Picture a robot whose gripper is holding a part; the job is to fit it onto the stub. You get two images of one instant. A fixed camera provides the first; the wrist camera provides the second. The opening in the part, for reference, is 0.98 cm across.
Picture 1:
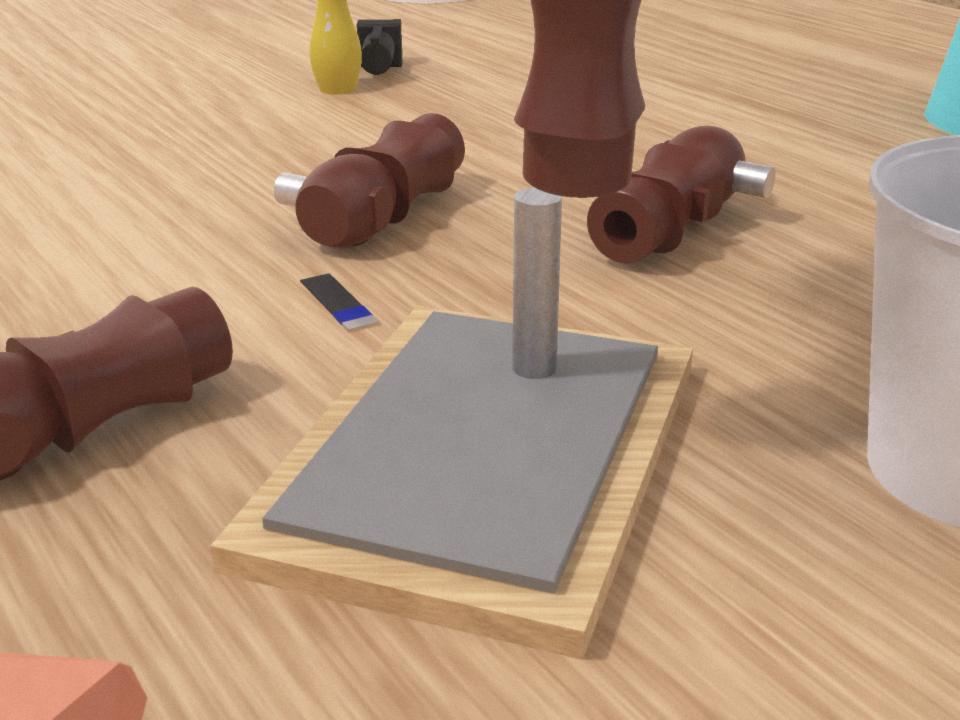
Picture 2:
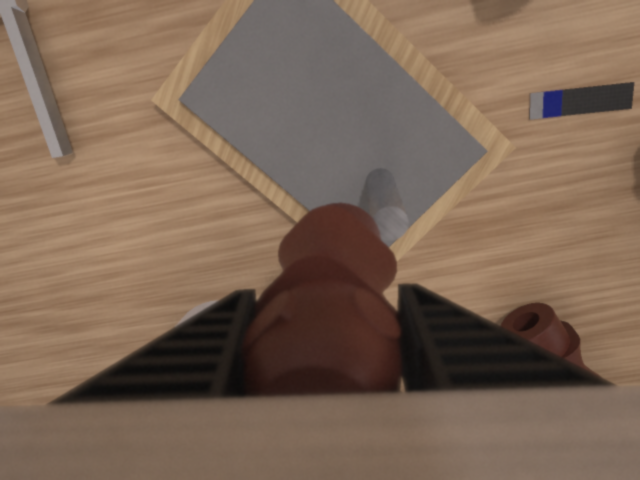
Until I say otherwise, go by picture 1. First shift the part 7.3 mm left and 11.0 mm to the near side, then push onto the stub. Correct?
No. That move goes the wrong way. Tilt the part's back end 2° to the far side, pivoting on its leading end. Move the part 7.3 mm left and 11.0 mm to the far side. Then guide it straight on.
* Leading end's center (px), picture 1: (576, 176)
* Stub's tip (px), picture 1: (538, 196)
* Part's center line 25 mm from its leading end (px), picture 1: (584, 43)
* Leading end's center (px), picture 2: (340, 241)
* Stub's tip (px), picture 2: (390, 223)
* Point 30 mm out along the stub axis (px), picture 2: (402, 273)
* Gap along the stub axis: 8.5 mm
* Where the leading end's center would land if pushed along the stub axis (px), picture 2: (340, 228)
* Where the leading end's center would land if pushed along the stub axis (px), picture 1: (575, 218)
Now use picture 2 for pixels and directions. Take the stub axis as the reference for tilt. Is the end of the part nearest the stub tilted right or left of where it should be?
right
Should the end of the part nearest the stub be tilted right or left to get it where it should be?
left
